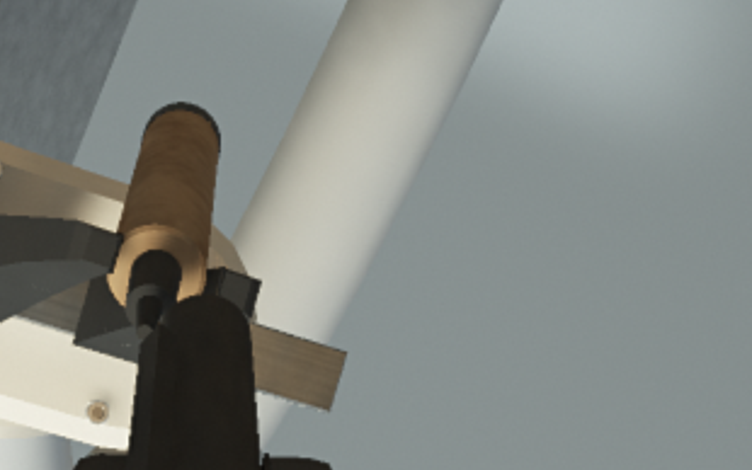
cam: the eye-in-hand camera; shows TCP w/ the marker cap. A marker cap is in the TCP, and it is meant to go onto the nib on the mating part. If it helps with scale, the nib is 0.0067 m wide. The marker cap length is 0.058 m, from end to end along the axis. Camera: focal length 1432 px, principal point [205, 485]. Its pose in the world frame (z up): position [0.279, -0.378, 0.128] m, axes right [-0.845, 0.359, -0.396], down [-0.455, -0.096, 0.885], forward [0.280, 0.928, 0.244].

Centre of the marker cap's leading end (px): [204, 337]
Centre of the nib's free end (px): [144, 333]
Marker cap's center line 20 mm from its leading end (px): [204, 405]
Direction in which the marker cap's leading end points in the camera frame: [0.00, -0.44, 0.90]

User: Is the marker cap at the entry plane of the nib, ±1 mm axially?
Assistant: Yes
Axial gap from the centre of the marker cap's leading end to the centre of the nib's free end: 0.3 mm
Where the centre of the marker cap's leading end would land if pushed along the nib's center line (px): [204, 336]
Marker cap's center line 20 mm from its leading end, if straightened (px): [197, 410]

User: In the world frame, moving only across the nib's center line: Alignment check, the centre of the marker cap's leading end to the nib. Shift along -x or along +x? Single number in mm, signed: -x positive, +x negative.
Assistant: -6.0

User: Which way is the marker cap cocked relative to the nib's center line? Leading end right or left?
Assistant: Left

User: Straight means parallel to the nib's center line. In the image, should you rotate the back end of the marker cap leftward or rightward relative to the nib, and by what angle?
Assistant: Leftward, 2°

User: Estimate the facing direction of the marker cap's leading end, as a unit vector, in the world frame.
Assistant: [0.45, 0.88, -0.17]

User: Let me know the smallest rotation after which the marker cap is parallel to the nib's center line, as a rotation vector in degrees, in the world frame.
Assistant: [-2, 1, 1]

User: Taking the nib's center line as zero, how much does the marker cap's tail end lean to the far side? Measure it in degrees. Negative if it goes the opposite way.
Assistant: -2

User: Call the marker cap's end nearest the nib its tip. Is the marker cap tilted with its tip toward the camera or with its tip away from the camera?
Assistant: It's tilted 2° with its tip away from the camera.

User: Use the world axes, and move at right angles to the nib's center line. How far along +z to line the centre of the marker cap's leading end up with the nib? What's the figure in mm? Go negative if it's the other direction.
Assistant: 2.4

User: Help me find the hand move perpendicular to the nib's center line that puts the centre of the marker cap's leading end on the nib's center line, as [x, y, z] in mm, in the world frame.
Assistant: [6.0, -2.4, 2.4]
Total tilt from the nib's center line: 3°
